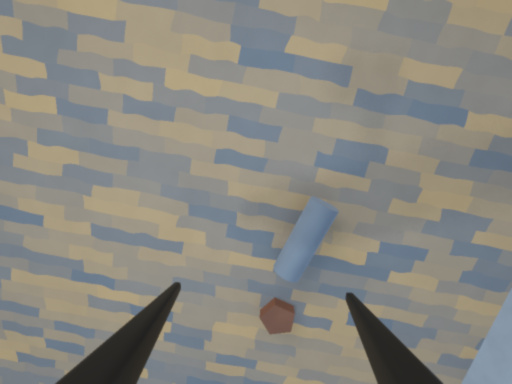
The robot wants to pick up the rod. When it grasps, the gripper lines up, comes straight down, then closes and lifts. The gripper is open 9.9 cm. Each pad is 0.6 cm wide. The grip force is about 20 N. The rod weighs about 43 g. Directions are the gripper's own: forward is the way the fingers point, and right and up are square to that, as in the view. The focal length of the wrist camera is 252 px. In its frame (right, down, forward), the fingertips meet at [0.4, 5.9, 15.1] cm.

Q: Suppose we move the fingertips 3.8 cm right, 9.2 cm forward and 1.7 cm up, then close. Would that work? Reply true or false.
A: true

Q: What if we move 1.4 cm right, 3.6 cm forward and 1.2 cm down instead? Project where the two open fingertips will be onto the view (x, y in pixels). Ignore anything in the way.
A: [216, 271] and [348, 278]

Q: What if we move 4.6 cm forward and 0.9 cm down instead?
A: [200, 260] and [326, 267]
